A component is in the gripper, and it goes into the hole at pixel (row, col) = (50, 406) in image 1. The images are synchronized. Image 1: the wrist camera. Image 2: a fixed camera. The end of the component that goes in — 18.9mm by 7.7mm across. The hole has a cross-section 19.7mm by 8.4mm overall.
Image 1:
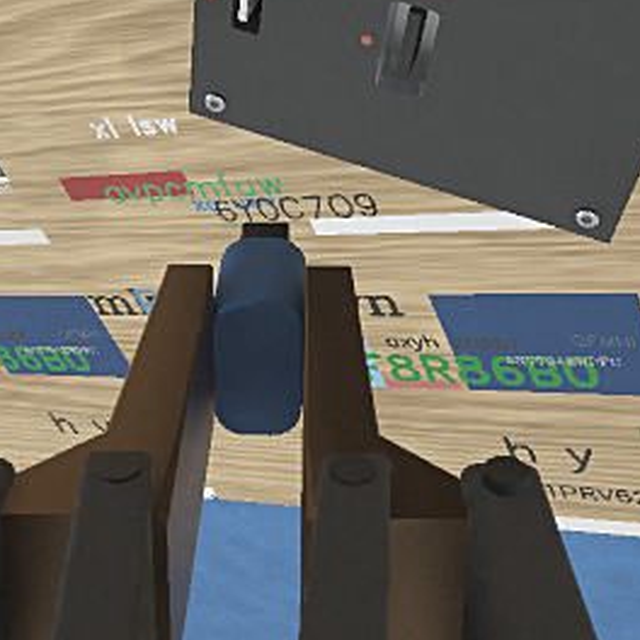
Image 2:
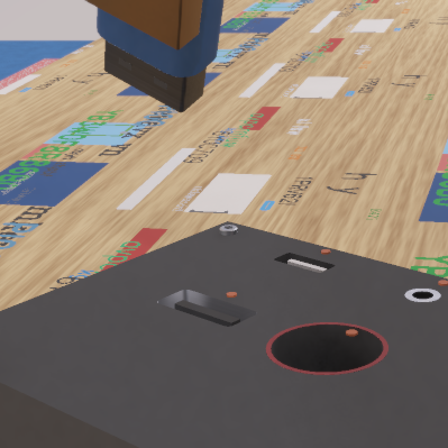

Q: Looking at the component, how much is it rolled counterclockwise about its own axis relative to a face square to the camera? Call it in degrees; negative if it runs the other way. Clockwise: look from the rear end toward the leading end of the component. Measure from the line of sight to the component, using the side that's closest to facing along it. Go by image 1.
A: 5

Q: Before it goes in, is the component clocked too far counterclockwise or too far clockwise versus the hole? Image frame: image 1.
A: counterclockwise

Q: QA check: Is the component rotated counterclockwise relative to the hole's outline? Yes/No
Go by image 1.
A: Yes

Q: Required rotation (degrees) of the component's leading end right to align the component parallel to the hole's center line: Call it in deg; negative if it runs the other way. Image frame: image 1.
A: 9

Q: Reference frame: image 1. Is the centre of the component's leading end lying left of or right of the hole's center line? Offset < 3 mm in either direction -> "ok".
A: left

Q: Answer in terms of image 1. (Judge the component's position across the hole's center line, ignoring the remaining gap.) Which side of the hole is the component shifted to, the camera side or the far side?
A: The far side, 22 mm.

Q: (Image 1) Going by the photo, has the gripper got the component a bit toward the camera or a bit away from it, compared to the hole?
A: A bit away from the camera, 22 mm.

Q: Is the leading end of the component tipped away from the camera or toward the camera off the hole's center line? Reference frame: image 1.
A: away

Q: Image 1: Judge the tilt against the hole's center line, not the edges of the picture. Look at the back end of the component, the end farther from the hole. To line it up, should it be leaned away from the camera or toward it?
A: Away
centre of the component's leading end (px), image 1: [266, 275]
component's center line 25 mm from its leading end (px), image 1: [258, 357]
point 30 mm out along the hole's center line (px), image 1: [357, 171]
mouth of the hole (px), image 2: [206, 307]
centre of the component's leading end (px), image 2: [153, 82]
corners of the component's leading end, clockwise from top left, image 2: [102, 70], [126, 51], [204, 94], [181, 114]
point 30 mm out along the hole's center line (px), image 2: [196, 152]
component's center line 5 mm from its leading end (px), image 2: [155, 62]
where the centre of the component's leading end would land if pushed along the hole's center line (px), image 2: [167, 267]
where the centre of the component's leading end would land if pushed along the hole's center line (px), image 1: [335, 119]
